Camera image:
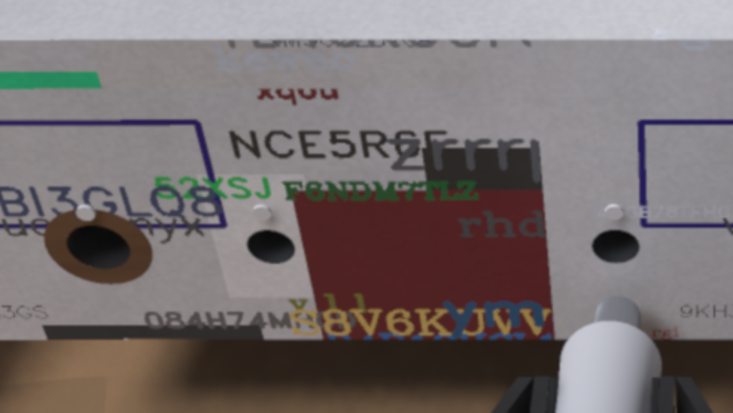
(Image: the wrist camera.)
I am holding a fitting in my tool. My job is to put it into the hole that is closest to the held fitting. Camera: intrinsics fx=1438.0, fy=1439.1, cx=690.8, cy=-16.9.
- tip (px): (618, 314)
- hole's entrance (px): (615, 246)
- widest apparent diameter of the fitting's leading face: 45 px
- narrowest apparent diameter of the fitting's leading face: 39 px
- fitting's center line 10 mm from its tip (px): (610, 365)
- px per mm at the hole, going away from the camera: 6.4
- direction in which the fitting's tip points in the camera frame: [0.03, -0.33, 0.94]
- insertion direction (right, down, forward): [0.00, -0.58, 0.82]
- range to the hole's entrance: 16.3 cm
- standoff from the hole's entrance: 2 mm
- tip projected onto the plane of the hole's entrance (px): (619, 299)
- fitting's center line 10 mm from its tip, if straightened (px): (614, 385)

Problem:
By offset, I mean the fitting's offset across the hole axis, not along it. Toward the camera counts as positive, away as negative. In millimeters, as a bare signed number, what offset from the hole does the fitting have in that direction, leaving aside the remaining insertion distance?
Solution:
-8

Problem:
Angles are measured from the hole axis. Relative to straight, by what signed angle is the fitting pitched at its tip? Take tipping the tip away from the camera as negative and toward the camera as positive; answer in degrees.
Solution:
-16°

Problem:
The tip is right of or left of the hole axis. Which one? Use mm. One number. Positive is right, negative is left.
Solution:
1

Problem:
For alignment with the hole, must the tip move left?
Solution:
yes
